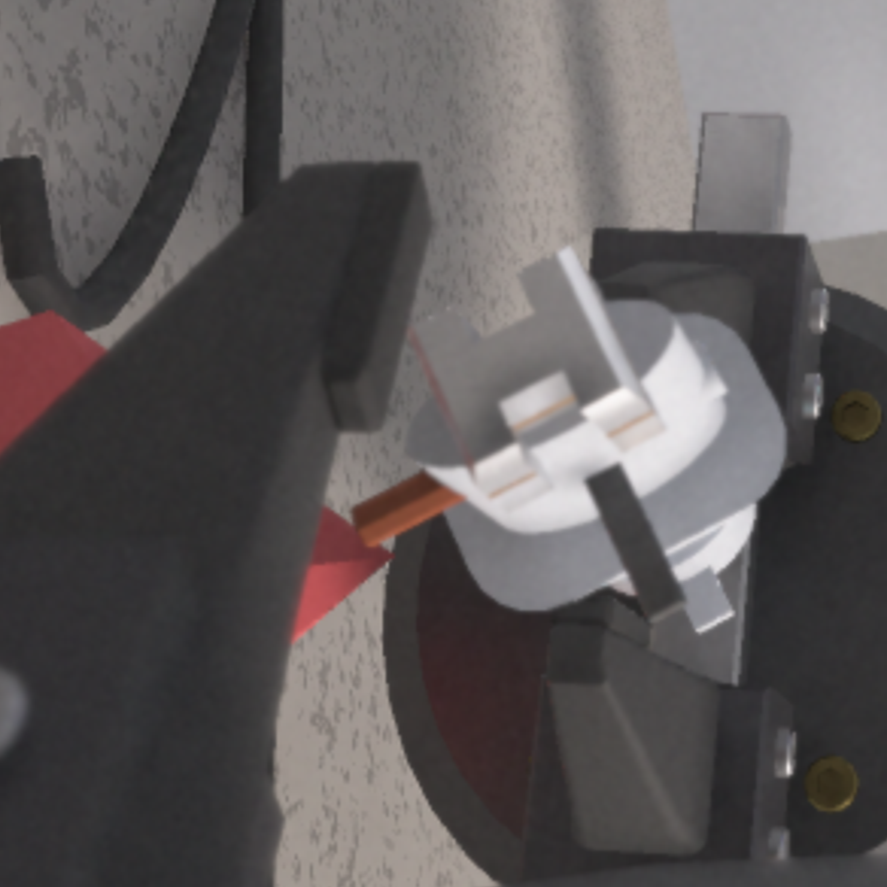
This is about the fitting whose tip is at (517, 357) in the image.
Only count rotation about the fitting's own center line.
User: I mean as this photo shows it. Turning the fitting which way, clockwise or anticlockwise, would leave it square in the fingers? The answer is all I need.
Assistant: clockwise
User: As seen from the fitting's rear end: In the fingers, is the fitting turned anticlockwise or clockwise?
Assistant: clockwise
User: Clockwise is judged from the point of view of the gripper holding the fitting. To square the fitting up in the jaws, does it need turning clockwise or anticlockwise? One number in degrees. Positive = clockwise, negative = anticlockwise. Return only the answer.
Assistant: -31
